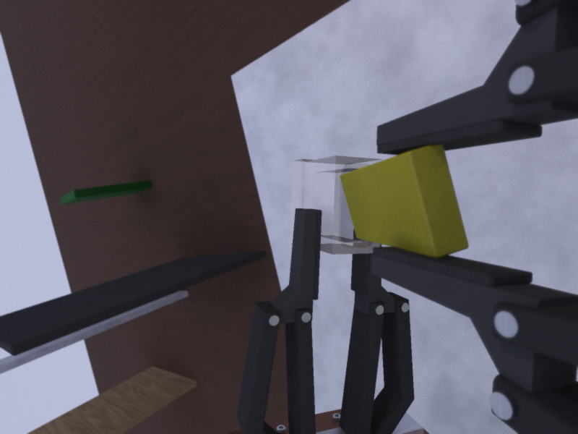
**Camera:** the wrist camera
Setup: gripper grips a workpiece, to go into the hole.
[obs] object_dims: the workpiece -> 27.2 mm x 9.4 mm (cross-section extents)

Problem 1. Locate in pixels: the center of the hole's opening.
(358, 205)
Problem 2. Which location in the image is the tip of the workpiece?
(358, 204)
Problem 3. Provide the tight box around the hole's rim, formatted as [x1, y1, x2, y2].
[342, 167, 374, 243]
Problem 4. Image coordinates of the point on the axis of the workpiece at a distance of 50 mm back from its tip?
(416, 201)
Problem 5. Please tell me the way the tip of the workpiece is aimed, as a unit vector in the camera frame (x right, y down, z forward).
[-0.13, -0.02, 0.99]
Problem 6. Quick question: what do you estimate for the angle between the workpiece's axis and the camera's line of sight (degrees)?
18°
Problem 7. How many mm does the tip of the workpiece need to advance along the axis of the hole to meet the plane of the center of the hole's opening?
6.0 mm
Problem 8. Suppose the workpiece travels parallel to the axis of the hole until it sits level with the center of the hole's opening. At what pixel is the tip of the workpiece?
(351, 203)
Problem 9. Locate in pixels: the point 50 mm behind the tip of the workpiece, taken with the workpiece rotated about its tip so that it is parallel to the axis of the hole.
(452, 208)
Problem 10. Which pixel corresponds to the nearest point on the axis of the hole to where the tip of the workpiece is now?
(366, 206)
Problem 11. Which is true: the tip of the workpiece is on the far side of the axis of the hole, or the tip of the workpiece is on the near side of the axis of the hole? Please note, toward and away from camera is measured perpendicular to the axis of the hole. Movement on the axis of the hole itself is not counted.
near side
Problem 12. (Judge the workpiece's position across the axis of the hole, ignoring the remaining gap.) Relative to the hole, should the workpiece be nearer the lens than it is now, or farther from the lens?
Farther
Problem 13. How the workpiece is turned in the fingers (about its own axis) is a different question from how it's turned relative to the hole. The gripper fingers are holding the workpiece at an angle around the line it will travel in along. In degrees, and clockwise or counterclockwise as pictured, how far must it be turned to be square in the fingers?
17 degrees, clockwise
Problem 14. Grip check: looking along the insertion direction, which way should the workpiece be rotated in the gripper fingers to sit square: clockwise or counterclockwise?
Clockwise
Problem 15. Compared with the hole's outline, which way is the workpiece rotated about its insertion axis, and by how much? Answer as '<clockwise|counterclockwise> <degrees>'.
counterclockwise 17
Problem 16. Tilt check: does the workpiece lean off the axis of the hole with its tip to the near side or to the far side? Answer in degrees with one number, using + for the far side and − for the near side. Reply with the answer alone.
14
